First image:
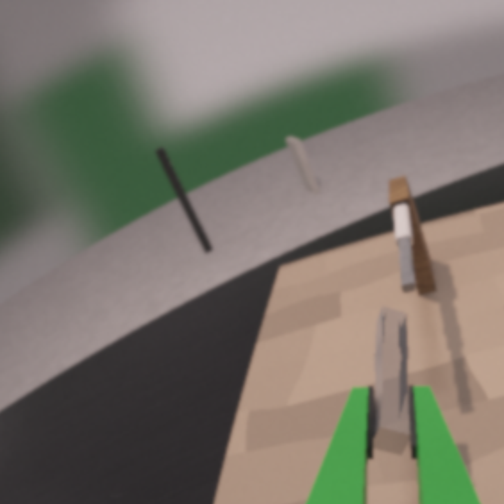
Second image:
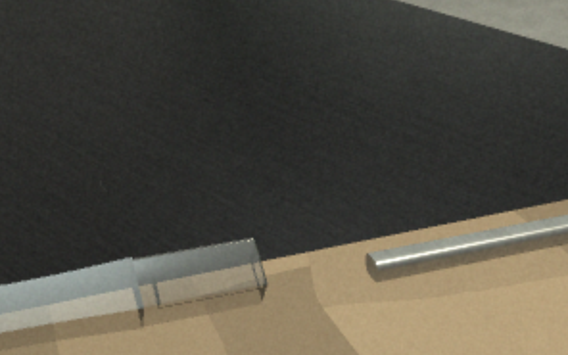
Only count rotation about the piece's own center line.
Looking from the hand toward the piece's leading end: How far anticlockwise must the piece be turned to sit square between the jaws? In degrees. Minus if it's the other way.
20
